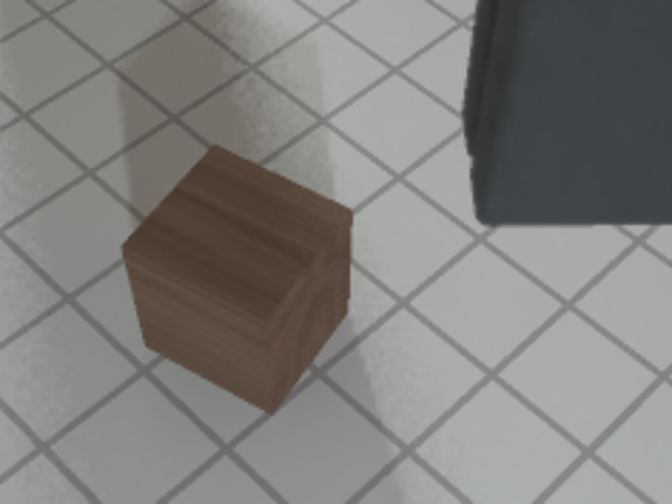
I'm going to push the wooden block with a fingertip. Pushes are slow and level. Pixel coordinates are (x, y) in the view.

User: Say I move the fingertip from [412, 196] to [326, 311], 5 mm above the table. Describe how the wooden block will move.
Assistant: It slides, and turns clockwise by about 35° (seen from above).
